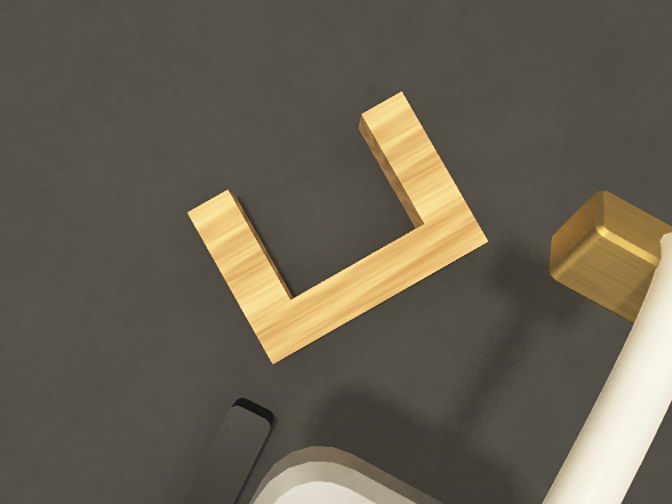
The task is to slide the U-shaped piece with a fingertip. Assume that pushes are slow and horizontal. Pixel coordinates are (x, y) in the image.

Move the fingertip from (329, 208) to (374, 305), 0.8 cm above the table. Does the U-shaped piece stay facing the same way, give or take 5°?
Yes.
